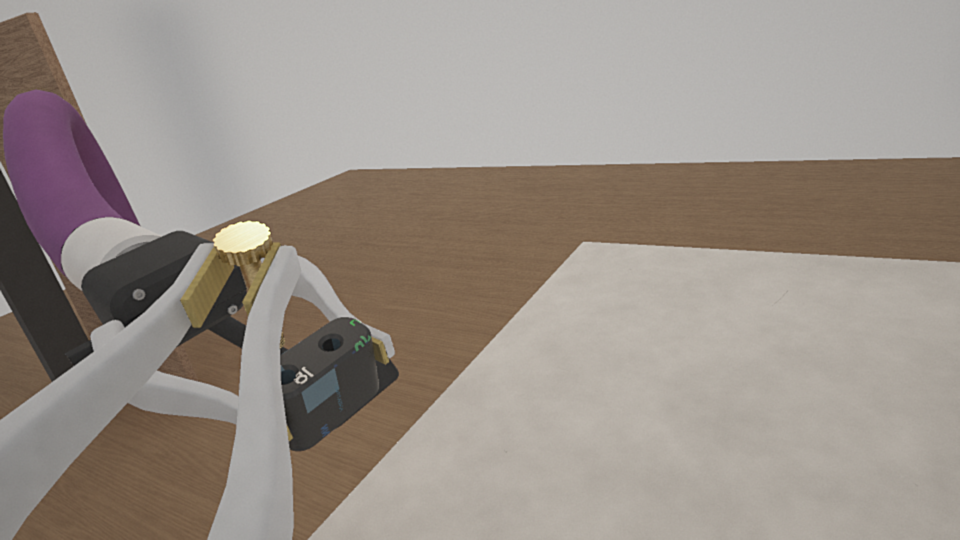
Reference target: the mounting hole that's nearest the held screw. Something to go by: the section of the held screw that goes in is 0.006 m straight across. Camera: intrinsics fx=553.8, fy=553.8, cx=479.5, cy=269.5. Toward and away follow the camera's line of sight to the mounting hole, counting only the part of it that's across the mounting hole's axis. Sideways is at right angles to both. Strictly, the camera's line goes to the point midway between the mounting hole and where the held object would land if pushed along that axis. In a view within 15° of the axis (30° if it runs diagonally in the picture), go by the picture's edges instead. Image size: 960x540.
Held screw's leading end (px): (275, 343)
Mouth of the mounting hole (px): (285, 374)

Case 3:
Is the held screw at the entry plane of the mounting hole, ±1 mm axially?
No
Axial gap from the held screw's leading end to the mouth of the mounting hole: 1.47 cm
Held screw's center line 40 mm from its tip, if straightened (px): (243, 240)
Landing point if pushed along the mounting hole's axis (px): (285, 374)

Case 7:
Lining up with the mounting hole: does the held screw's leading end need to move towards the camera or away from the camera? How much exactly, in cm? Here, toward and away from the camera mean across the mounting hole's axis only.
0.00 cm

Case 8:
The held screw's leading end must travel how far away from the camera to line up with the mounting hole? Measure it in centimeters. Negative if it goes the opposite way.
0.00
